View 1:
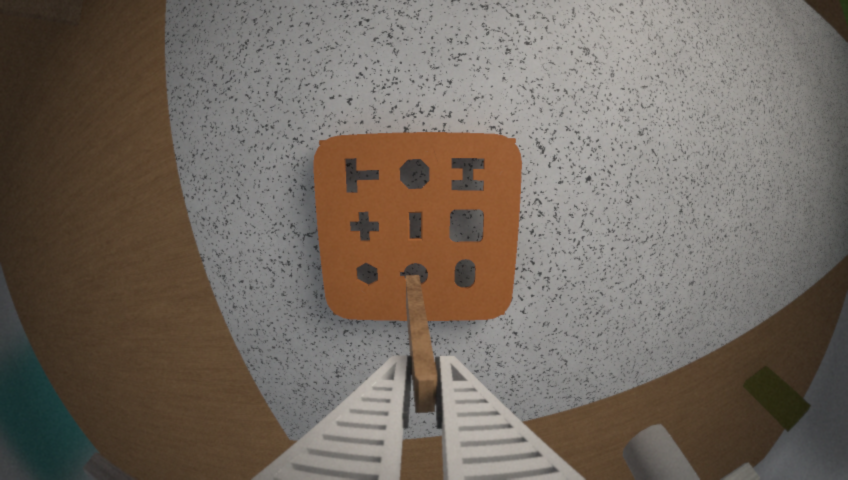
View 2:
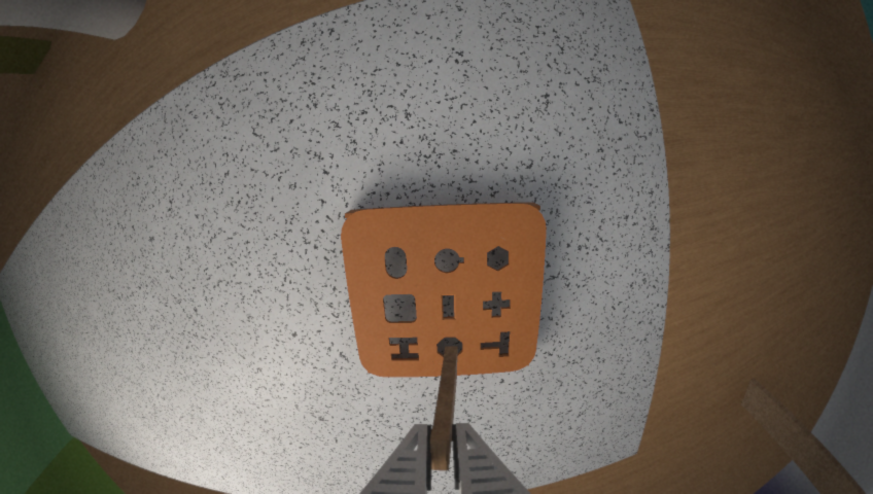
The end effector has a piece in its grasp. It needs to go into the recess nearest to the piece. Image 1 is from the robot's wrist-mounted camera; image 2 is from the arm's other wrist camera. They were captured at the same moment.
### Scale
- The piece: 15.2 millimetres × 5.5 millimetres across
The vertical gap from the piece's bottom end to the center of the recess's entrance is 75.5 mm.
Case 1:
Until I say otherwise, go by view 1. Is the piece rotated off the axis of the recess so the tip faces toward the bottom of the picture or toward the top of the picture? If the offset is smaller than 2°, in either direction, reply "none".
Up
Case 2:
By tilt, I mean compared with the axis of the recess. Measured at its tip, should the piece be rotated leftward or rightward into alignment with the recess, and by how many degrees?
Rightward, 6°
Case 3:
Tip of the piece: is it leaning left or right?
Left.
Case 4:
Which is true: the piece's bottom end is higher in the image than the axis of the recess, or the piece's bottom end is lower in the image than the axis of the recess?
Lower
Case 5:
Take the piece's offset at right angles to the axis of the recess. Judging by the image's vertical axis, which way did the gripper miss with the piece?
Down
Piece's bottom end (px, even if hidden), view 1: (412, 290)
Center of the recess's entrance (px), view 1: (415, 226)
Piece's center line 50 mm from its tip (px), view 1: (422, 372)
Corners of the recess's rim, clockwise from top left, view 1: (408, 213), (421, 213), (421, 239), (409, 239)
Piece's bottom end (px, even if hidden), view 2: (451, 359)
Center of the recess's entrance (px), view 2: (448, 307)
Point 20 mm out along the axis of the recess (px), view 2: (449, 321)
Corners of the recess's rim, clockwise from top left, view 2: (442, 296), (454, 295), (454, 318), (443, 318)
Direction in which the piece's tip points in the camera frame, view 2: [0.10, -0.22, 0.97]
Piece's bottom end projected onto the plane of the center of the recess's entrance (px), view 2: (446, 293)
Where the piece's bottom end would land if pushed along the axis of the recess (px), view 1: (417, 241)
